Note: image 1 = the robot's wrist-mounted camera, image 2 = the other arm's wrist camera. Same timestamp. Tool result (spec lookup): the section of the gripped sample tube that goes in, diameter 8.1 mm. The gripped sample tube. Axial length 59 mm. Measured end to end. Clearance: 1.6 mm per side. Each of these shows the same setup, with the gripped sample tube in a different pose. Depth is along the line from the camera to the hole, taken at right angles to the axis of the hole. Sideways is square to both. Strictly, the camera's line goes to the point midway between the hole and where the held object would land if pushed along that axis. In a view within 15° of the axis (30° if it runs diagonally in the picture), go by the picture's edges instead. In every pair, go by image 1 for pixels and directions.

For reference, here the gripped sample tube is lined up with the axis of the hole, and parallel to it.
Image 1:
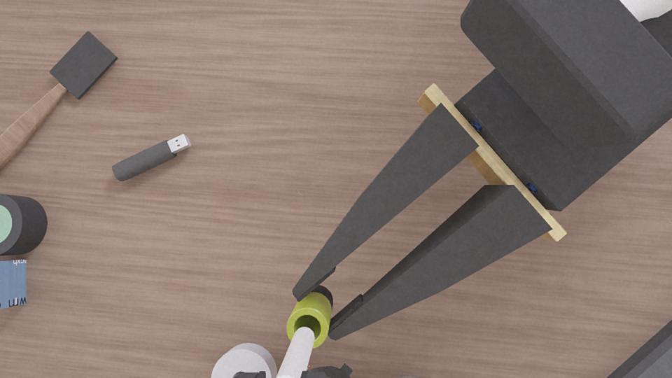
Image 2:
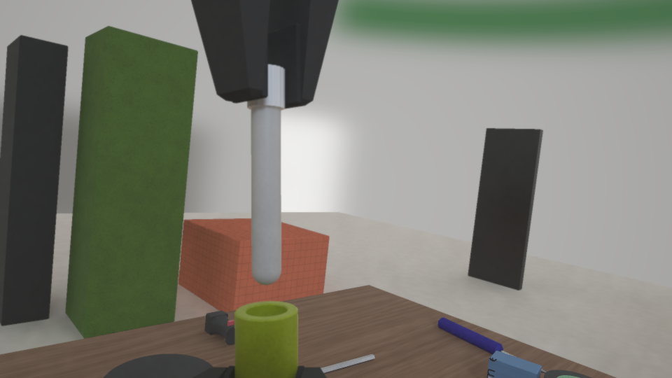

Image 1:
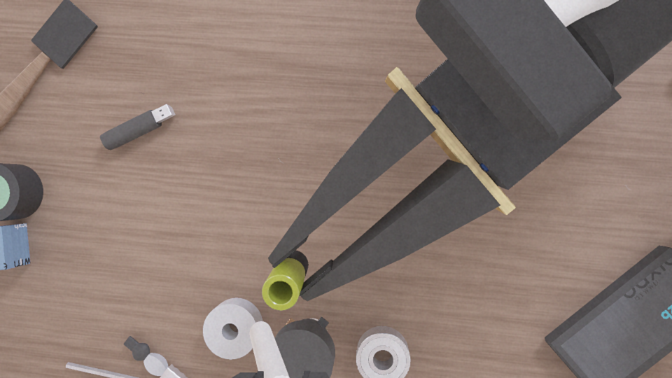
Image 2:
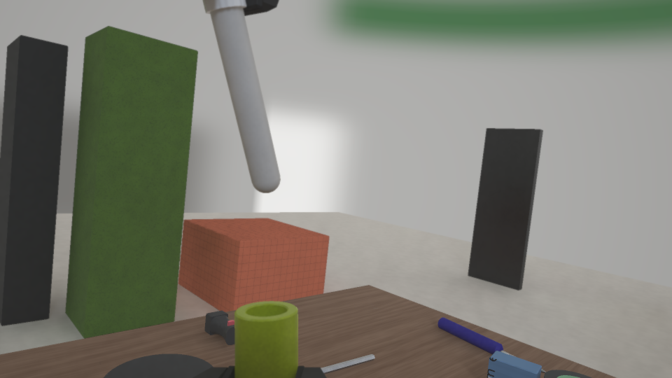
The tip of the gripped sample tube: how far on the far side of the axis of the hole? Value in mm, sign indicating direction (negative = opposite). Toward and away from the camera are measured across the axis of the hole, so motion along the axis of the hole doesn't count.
3.1

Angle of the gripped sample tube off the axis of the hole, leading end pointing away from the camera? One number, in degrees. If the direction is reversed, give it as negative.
12

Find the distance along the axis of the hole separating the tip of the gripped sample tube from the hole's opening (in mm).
32.3 mm

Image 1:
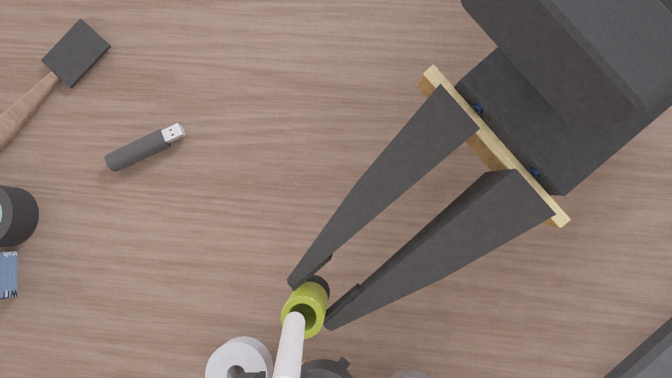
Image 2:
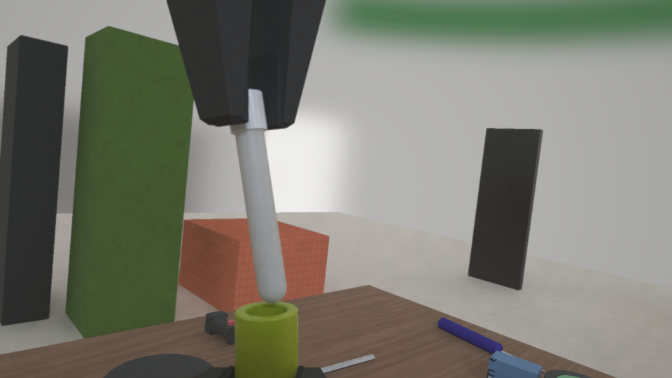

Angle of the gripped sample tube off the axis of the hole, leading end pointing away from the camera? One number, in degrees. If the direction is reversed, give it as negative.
-5

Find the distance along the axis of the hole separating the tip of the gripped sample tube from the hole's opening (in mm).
1.5 mm

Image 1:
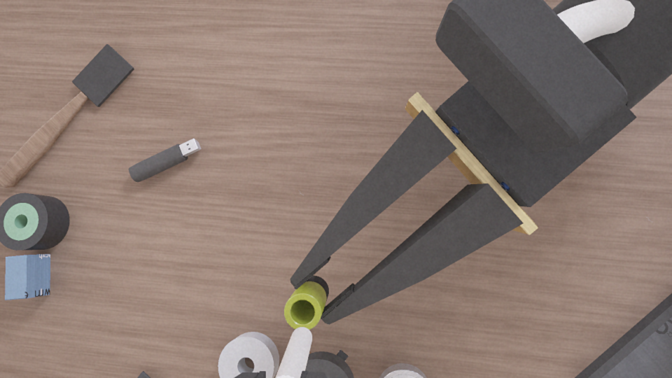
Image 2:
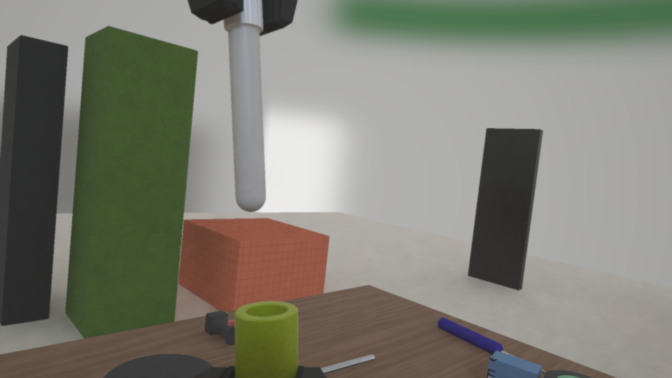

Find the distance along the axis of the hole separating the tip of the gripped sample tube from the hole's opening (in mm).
27.3 mm

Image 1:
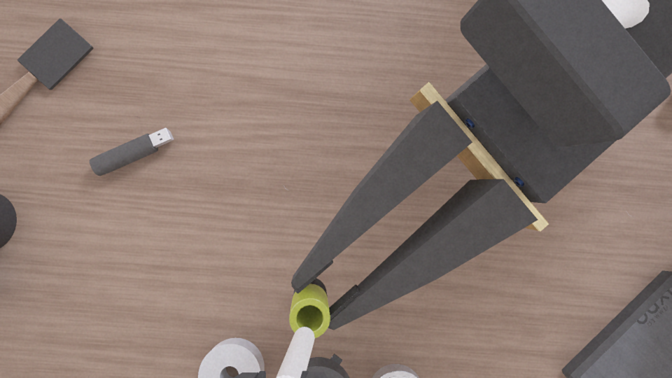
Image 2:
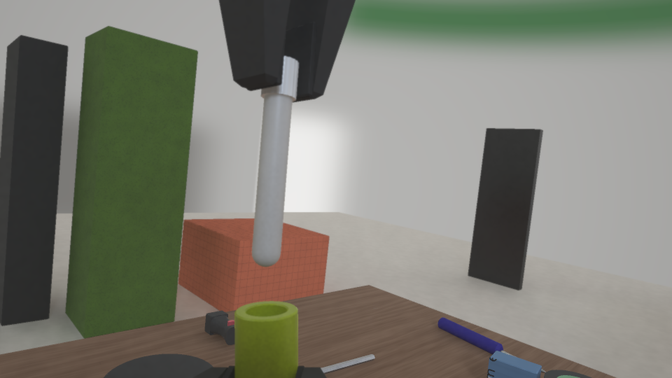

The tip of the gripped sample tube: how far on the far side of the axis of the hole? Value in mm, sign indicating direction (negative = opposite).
2.7

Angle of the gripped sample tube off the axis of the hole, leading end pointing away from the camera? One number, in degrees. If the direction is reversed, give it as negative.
0

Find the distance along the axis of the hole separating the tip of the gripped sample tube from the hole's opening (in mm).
11.3 mm
